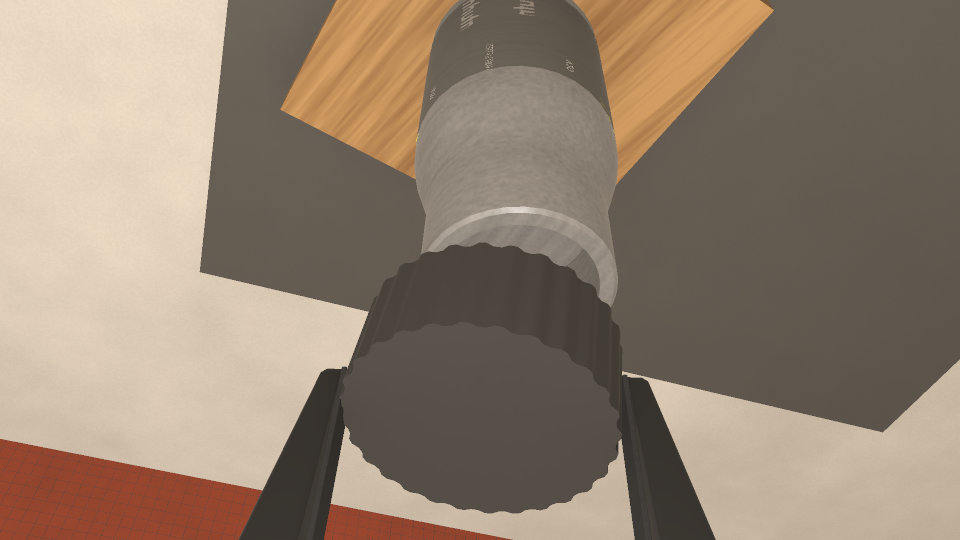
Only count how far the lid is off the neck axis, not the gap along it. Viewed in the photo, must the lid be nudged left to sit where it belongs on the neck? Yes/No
No
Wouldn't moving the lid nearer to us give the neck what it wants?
Yes
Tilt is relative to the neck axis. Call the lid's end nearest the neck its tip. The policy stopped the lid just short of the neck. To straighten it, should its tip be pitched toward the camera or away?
Its tip should be pitched toward the camera.
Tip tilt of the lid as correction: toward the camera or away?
As correction, the tip should be tilted 2.7° toward the camera.
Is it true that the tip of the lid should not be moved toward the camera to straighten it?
No
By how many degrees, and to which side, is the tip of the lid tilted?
6.6° to the right
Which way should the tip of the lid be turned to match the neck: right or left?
Left
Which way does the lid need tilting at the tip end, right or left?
Left
